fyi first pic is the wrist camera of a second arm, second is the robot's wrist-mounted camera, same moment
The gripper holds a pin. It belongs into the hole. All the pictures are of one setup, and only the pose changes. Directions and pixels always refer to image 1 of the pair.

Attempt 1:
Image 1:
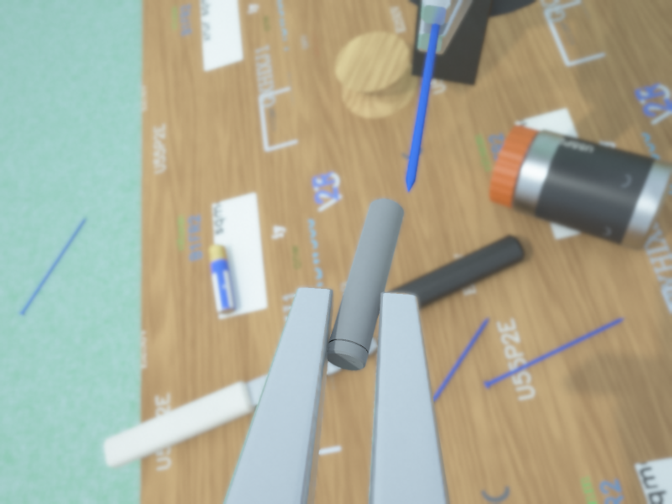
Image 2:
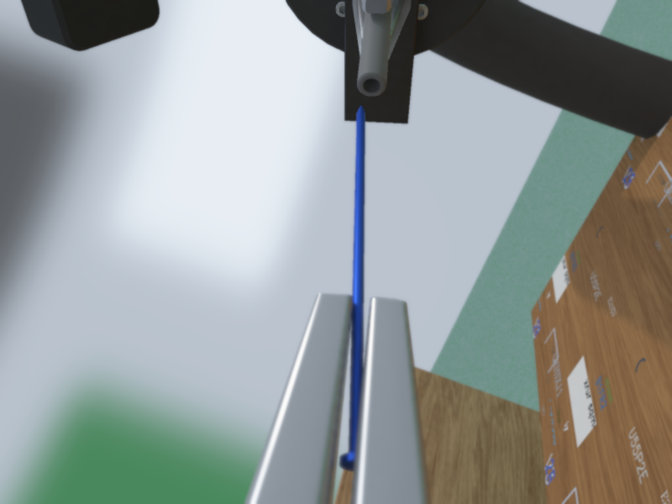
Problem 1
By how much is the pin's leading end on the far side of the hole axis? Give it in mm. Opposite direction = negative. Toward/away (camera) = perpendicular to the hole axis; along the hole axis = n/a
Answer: -2
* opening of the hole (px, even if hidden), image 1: (387, 208)

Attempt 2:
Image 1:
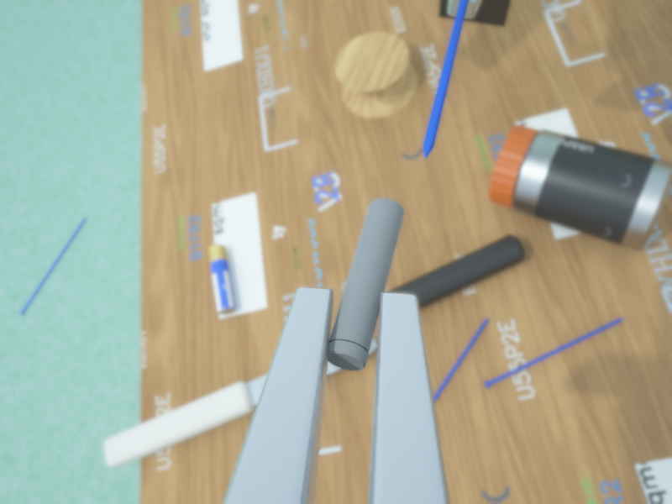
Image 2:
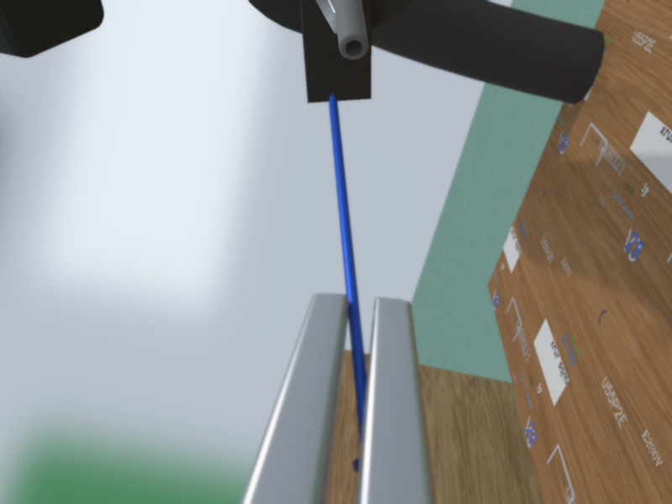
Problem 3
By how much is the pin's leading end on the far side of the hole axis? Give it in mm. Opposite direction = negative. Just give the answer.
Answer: -6
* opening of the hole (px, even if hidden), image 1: (387, 208)

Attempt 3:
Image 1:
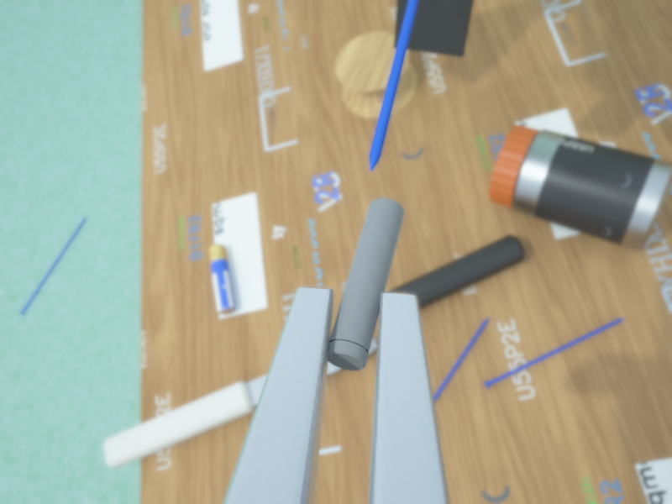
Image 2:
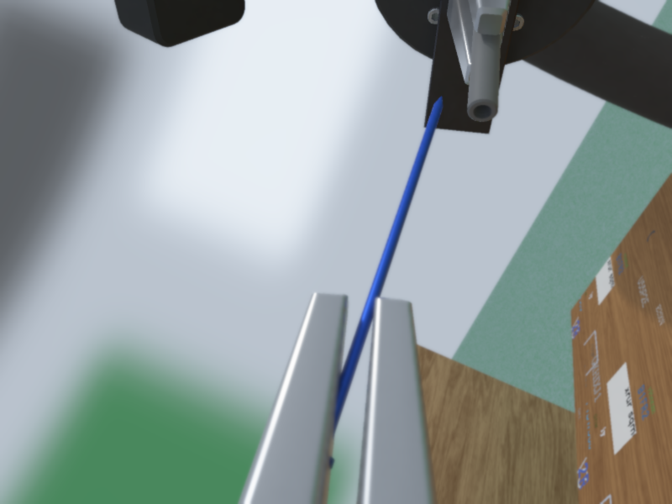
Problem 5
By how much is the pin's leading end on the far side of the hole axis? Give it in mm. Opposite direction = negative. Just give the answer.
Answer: -8
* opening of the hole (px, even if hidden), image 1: (387, 208)

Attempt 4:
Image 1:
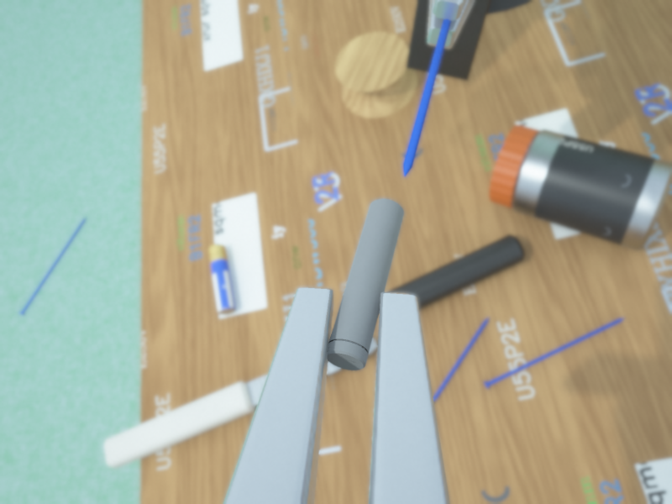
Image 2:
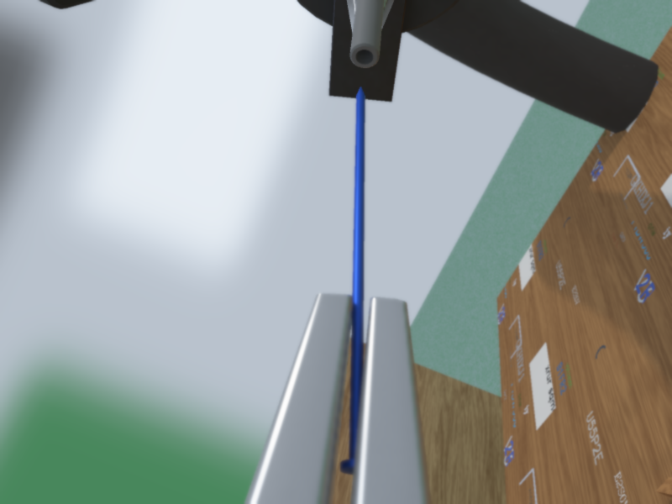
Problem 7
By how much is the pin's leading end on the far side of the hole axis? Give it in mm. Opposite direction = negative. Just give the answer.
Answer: 0
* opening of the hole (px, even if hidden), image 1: (387, 208)

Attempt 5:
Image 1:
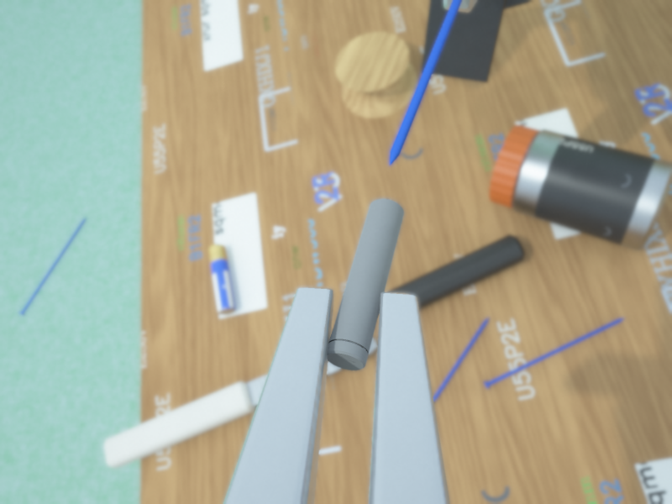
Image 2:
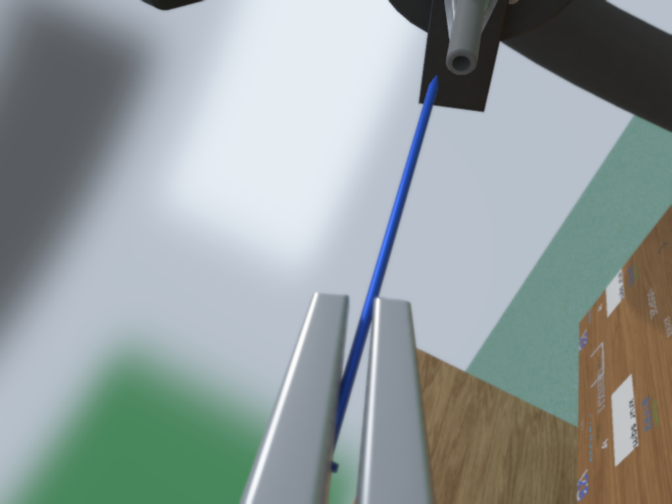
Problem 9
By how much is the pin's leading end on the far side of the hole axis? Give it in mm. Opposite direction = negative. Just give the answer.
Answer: -4
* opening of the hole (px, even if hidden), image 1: (387, 208)
